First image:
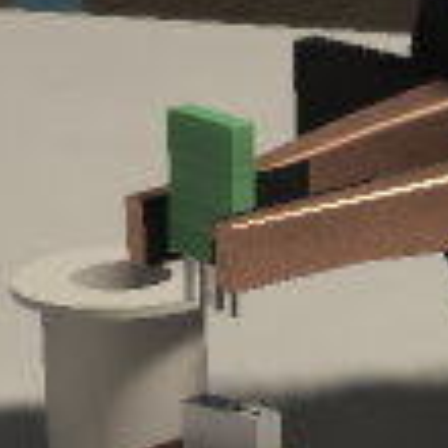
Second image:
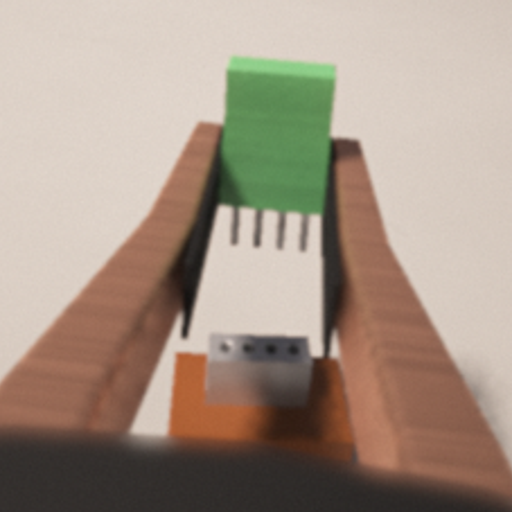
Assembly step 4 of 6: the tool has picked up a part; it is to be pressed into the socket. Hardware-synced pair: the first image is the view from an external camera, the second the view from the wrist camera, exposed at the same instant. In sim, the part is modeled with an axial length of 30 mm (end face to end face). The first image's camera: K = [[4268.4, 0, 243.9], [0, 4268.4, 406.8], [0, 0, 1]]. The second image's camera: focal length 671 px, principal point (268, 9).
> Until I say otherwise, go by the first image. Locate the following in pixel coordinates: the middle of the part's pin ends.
(211, 308)
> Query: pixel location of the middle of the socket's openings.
(229, 406)
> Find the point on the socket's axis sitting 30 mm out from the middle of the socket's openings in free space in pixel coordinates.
(222, 217)
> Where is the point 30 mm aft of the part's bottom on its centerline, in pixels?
(211, 115)
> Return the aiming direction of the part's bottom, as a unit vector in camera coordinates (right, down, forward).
[0.00, 0.95, 0.32]
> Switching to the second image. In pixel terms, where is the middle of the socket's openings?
(259, 347)
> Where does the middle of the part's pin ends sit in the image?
(268, 246)
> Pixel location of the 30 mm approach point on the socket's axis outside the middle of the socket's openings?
(278, 180)
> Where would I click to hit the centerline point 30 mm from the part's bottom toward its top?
(282, 66)
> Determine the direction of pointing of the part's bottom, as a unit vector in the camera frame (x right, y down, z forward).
[-0.06, 0.94, 0.33]
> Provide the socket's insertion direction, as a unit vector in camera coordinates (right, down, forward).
[-0.09, 0.95, 0.30]
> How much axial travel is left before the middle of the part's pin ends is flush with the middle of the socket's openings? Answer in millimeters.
16.4 mm
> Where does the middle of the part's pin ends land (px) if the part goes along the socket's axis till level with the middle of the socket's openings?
(258, 332)
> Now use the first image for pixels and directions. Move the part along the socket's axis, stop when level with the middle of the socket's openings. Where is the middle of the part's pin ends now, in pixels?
(215, 411)
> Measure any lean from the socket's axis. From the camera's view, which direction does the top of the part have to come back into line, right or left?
Left
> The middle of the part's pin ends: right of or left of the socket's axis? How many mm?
Left, 2.2 mm
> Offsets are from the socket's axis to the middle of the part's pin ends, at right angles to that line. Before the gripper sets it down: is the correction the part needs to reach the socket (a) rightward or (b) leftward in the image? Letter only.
a
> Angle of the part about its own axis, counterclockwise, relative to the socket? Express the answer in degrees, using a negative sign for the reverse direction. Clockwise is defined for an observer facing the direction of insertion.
-7
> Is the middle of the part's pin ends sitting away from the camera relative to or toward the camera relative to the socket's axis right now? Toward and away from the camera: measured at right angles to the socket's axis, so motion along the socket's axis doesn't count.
Toward
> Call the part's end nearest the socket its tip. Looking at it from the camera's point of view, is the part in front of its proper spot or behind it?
front
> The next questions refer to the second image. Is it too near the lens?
No
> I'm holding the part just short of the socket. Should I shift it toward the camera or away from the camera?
I should shift it toward the camera.
